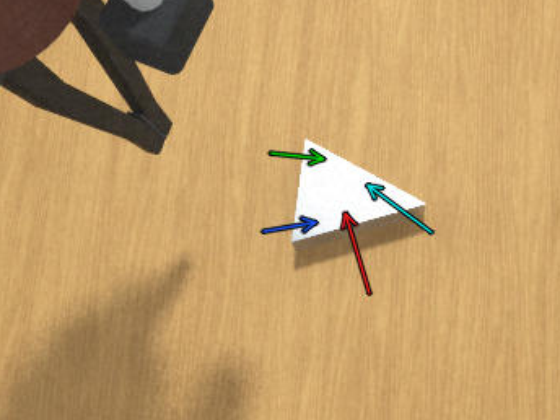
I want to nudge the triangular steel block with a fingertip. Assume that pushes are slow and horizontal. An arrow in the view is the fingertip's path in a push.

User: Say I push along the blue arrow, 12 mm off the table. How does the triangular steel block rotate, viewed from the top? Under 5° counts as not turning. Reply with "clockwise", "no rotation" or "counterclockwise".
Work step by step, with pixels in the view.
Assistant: The push goes from [263, 231] to [315, 222].
In the view, it goes mostly right.
The center of mass is at [341, 200].
The push's line passes below the center of mass.
Pushing right, below the center of mass, turns it counterclockwise.
Answer: counterclockwise
